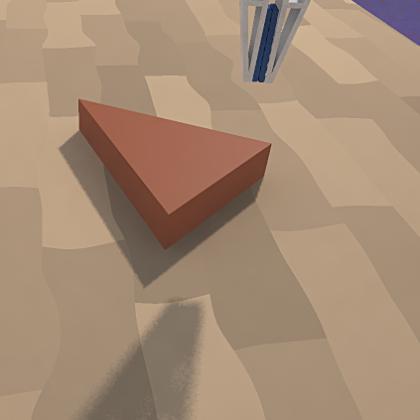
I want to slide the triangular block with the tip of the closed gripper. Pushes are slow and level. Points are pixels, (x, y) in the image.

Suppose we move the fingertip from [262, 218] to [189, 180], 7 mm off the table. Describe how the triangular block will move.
It slides along with almost no turn.
